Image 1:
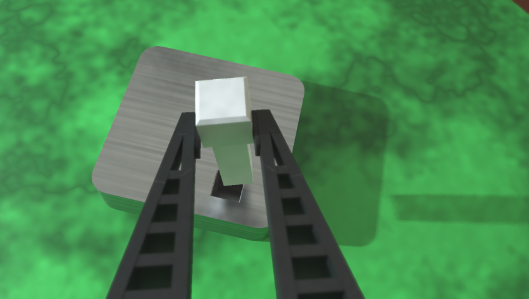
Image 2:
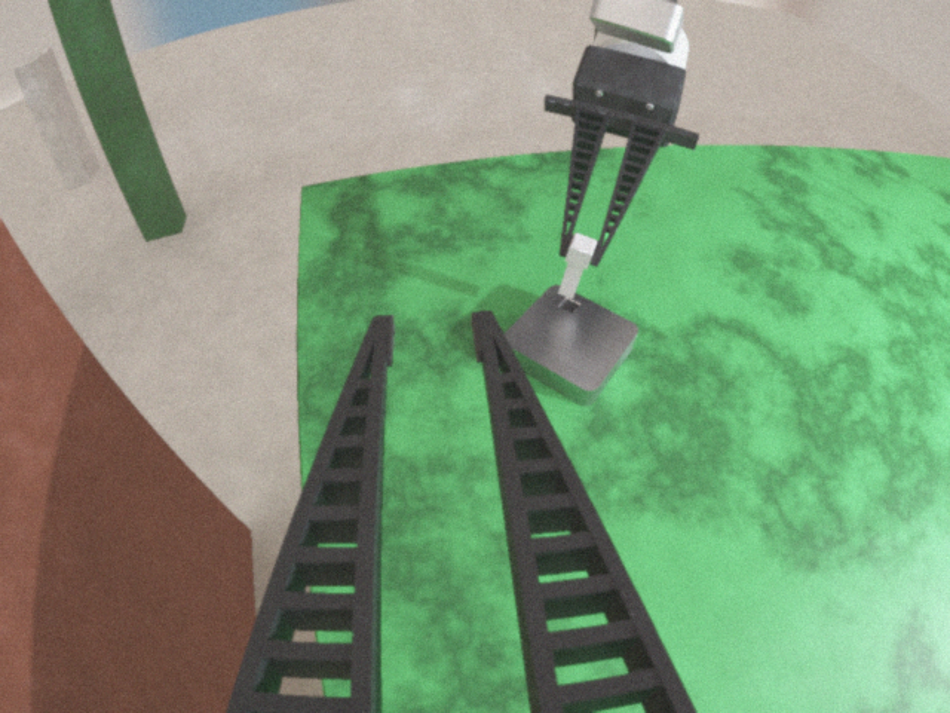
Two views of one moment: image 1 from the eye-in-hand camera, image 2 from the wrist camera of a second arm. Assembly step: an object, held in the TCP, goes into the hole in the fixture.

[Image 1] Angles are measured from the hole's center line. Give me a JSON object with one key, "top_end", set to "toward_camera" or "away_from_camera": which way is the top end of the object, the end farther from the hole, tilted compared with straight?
{"top_end": "away_from_camera"}
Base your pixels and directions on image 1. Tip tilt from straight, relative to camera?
2° toward the camera.
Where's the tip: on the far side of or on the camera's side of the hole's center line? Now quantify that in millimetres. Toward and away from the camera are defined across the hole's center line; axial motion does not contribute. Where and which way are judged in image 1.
far side, 0.3 mm
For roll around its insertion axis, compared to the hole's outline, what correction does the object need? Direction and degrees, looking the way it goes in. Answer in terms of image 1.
Clockwise 16°
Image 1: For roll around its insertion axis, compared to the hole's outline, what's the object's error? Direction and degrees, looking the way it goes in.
Counterclockwise 16°
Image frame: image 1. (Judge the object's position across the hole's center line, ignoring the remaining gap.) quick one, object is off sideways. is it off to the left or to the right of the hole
to the right
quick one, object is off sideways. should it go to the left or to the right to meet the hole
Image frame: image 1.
to the left
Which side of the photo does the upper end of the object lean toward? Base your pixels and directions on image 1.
The left.
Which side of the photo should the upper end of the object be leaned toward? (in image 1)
The right.
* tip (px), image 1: [237, 171]
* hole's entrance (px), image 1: [228, 185]
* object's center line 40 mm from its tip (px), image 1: [223, 103]
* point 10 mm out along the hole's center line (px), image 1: [228, 173]
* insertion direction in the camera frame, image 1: [-0.08, 0.44, 0.90]
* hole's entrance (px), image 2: [569, 305]
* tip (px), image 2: [567, 290]
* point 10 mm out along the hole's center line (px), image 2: [571, 294]
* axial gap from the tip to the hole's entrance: 12.0 mm
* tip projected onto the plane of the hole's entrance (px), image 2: [565, 304]
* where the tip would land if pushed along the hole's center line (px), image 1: [236, 184]
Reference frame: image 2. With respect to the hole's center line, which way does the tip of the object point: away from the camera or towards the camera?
away
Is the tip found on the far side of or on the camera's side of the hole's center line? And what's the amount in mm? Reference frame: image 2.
far side, 0.4 mm
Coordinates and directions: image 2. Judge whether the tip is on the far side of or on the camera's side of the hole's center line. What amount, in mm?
far side, 0.4 mm
